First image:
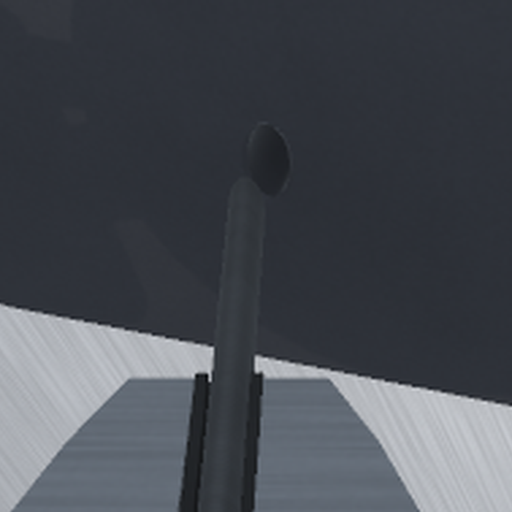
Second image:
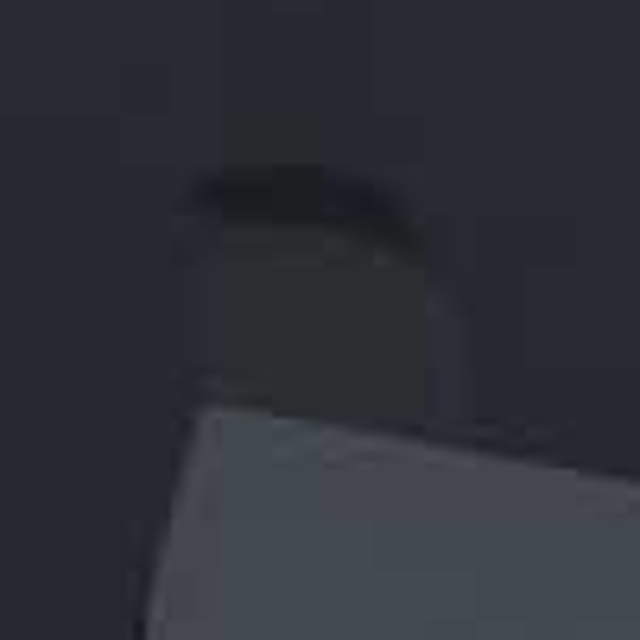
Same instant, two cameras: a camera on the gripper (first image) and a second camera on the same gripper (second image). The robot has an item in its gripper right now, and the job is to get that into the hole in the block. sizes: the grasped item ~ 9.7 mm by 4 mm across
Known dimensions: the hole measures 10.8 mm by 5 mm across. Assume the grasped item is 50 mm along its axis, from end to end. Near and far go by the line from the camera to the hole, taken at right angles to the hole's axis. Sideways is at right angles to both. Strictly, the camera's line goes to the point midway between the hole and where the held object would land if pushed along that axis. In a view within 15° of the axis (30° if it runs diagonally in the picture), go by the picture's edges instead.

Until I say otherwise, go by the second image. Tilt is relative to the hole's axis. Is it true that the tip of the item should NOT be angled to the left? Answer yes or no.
no
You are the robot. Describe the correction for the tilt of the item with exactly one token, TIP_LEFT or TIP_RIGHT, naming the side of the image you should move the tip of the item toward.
TIP_LEFT
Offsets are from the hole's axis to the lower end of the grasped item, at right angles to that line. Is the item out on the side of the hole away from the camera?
No
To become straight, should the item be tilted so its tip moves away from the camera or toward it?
It should be tilted so its tip moves away from the camera.
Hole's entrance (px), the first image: (267, 163)
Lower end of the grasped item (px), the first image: (247, 208)
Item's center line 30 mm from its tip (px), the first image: (228, 432)
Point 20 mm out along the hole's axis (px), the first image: (210, 286)
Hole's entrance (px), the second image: (312, 238)
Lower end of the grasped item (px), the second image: (320, 277)
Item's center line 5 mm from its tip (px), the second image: (329, 349)
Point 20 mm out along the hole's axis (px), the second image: (400, 401)
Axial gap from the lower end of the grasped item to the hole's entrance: 7 mm
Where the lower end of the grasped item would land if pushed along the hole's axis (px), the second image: (295, 228)
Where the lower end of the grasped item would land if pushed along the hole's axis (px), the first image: (265, 168)
